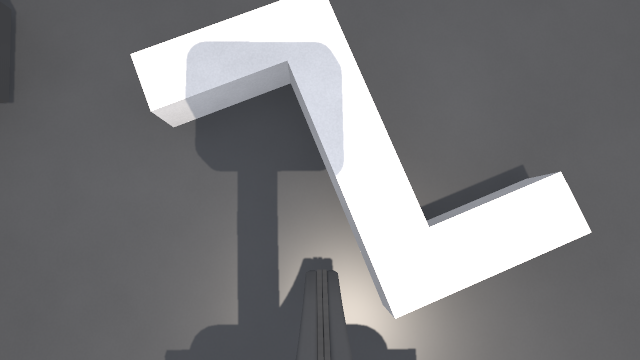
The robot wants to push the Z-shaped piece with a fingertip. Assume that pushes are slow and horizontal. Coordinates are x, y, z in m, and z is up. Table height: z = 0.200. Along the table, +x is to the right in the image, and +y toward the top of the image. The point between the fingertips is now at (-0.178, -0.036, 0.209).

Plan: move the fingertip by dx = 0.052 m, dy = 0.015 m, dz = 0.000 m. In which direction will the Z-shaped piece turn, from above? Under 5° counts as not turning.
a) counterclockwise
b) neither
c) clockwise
a

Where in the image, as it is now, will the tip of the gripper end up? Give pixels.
(457, 233)

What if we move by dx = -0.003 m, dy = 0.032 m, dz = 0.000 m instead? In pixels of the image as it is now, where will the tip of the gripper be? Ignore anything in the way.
(314, 189)

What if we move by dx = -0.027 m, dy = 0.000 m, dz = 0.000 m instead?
(248, 276)

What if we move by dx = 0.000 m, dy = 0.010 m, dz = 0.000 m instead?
(321, 247)
